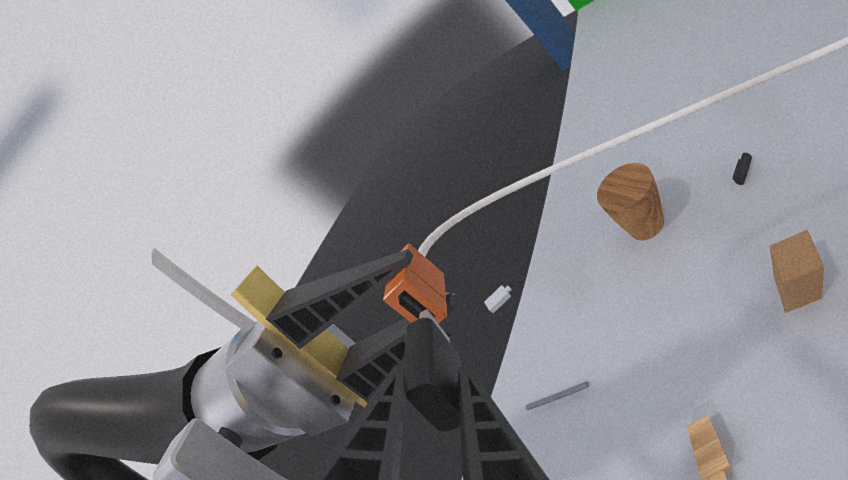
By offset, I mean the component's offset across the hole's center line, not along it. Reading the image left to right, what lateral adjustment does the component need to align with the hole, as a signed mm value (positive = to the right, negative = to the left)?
-5.9 mm

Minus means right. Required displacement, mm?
5.9 mm

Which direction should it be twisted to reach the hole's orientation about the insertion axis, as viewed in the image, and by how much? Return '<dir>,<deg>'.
counterclockwise,15

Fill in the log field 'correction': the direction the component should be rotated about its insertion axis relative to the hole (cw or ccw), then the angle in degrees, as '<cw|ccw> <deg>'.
ccw 15

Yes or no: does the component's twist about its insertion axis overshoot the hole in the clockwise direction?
Yes

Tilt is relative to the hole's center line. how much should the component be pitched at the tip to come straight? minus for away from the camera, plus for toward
-2°

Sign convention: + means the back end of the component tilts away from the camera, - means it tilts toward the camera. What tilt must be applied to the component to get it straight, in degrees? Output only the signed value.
-2

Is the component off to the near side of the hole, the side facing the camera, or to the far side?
far

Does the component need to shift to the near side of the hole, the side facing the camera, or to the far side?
near

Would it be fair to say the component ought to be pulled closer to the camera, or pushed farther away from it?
pulled
